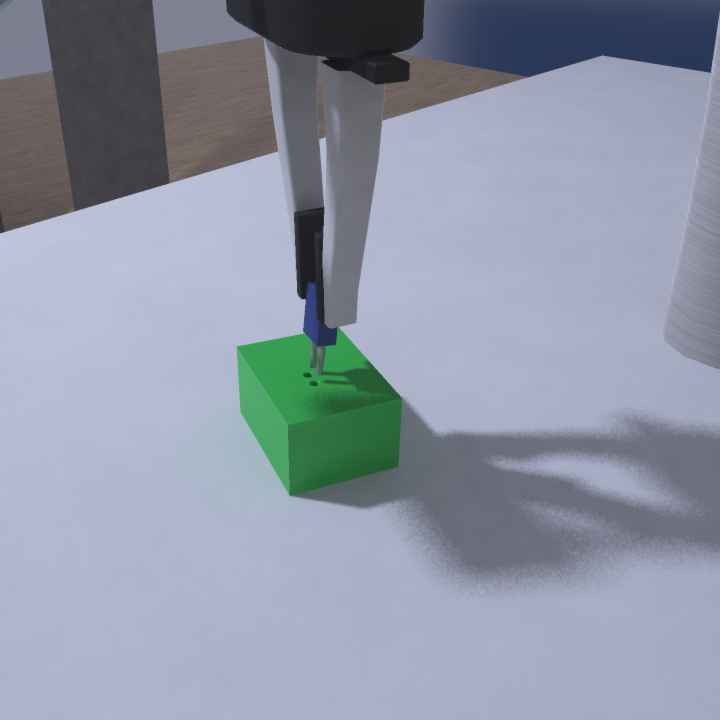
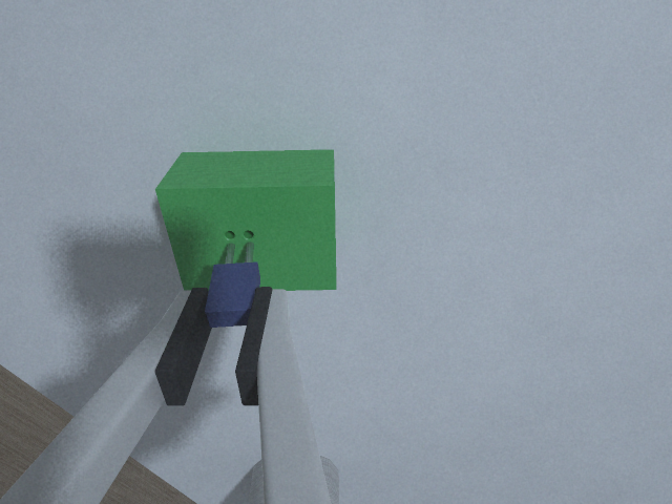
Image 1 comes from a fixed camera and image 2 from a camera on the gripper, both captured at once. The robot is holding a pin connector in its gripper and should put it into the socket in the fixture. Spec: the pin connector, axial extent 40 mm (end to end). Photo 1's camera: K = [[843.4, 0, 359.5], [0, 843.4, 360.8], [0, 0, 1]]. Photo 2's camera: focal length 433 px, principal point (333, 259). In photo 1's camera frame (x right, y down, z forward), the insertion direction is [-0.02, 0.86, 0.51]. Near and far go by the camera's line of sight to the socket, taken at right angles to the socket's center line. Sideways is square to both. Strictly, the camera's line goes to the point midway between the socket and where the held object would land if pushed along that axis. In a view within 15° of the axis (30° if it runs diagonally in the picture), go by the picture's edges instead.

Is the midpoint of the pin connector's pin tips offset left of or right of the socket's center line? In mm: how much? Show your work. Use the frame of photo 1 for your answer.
Leading end at (316, 370), socket at (311, 378)
Gap along the axis ≈ 3.3 mm
Pushed straight in, it lands at (316, 376)
Its miss has a component of 4.9 px right
Scale that way ≈ 2.2 px/mm
Offset = 4.9 / 2.2 = 2.2 mm
So: 2.2 mm right

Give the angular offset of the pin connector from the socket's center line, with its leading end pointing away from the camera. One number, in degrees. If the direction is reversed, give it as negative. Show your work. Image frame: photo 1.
If it were straight, the pin connector would be seen about 59° from end-on
It's seen about 65° from end-on
Its back end leans 65 - 59 = 6° away from the camera, so its leading end points towards the camera
So: -6

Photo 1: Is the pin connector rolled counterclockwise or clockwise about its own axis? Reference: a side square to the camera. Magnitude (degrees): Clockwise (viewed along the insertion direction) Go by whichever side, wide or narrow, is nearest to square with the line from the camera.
24° counterclockwise

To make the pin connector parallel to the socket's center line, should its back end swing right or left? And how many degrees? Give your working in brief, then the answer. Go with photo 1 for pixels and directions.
Leading end at (316, 370)
20 mm back along its center line: (320, 329)
If it were straight, that would be at (316, 331)
The difference has a component of 4.0 px right
At about 2.25 px/mm, that's 4.0 / 2.25 = 1.8 mm
Its back end leans asin(1.8 / 20) = 5° that way, so its leading end points left
So: 5° left

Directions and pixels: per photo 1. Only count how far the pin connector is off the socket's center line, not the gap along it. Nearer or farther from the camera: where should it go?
nearer
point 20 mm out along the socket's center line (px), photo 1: (311, 340)
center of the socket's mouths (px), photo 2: (239, 235)
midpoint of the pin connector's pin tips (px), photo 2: (241, 245)
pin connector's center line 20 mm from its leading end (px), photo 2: (236, 278)
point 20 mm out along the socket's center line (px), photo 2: (230, 263)
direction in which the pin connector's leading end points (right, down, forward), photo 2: [-0.07, -0.67, 0.74]
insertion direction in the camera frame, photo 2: [-0.01, -0.58, 0.81]
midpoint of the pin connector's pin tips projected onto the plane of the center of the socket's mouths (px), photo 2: (242, 240)
